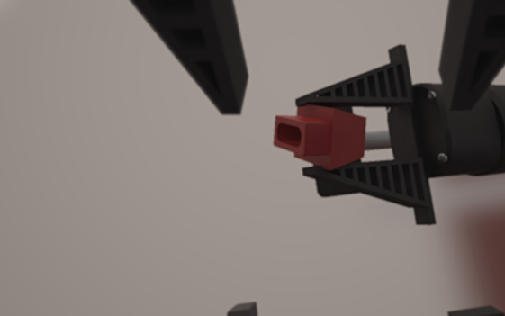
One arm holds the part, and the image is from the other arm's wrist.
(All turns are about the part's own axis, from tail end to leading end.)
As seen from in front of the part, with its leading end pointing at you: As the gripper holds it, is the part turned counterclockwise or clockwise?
Clockwise
